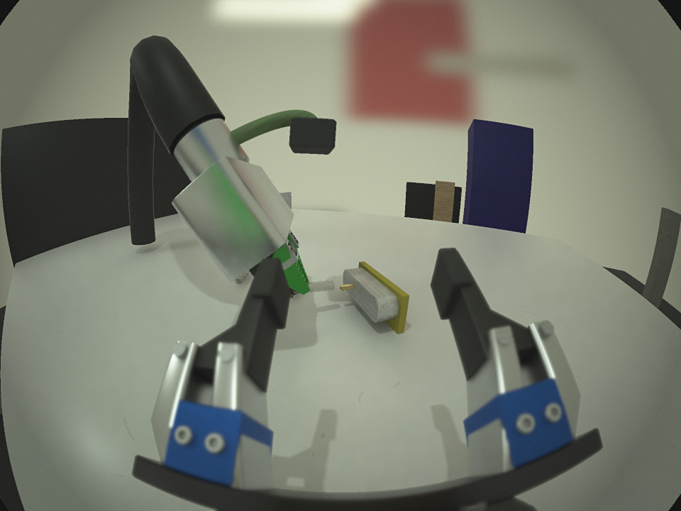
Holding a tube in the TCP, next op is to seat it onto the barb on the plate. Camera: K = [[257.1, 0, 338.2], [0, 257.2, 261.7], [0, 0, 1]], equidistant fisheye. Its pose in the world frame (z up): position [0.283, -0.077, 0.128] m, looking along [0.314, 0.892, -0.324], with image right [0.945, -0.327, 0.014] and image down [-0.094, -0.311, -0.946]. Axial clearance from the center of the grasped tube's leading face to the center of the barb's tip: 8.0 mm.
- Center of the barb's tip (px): (340, 287)
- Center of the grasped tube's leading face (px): (332, 285)
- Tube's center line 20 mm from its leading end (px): (313, 286)
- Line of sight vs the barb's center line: 72 degrees
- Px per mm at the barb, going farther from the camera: 0.3
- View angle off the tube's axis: 65 degrees
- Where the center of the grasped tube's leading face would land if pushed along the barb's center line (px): (340, 284)
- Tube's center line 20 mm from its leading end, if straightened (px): (312, 287)
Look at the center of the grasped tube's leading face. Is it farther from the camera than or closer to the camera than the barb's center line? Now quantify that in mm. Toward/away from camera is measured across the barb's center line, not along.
Unclear from this view: probably between 13 mm closer and 1 mm farther. A closer look or another angle would help.
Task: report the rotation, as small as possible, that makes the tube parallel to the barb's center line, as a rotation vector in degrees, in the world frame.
[0, -5, -7]
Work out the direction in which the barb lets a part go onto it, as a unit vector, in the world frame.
[1.00, 0.00, 0.00]
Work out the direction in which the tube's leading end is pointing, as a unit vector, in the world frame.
[0.99, 0.13, -0.09]
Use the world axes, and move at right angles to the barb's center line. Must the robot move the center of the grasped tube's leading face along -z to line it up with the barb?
Yes
